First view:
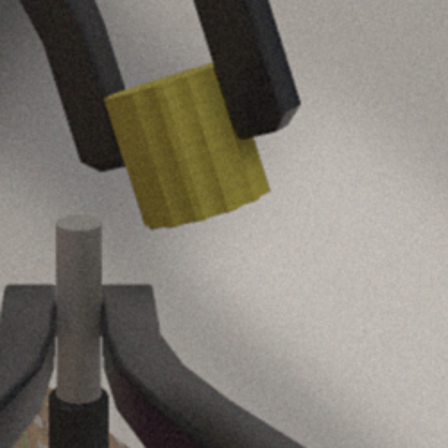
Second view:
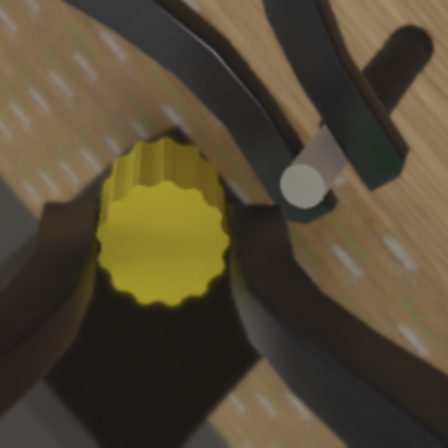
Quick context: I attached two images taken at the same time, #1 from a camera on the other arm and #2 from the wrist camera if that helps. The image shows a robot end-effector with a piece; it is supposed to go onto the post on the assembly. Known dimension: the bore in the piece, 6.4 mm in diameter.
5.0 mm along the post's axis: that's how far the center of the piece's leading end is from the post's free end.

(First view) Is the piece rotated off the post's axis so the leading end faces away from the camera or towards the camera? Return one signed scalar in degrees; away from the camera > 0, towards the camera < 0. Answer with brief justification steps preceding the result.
If it were straight, the piece would be seen about 71° from end-on
It's seen about 81° from end-on
Its rear end leans 81 - 71 = 10° away from the camera, so its leading end points towards the camera
Answer: -10
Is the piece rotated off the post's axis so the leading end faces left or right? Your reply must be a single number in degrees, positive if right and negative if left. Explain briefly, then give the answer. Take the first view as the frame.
Leading end at (207, 207)
10 mm back along its center line: (183, 130)
If it were straight, that would be at (209, 129)
The difference has a component of 25.7 px left
At about 8.23 px/mm, that's 25.7 / 8.23 = 3.1 mm
Its rear end leans asin(3.1 / 10) = 18° that way, so its leading end points right
Answer: 18
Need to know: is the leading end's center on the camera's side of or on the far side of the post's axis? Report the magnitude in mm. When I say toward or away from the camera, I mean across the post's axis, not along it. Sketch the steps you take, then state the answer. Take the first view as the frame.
The first view: leading end at (207, 207), post at (78, 222)
The second view: leading end at (163, 195), post at (302, 186)
Let g be the gap along the axis, d the offset away from the first view's camera, and s the offset to the right in the first view
s ≈ 16.3 mm
In the first view it looks 1.8 mm out along the axis: 0.94 g + 0.34 d - 0.02 s = 1.8
In the second view it looks -13.8 mm across the axis (right is positive): 0.9 d - 0.43 s = -13.8
Solving: g = 5.0 mm, d = -7.5 mm
Answer: 7.5 mm to the camera's side
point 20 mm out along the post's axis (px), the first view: (78, 73)
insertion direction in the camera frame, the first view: [0.00, 0.98, 0.22]
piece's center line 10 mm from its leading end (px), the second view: (162, 223)
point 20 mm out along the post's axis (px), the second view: (258, 243)
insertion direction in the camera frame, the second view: [0.36, -0.19, 0.91]
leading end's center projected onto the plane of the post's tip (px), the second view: (176, 182)
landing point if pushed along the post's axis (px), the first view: (206, 246)
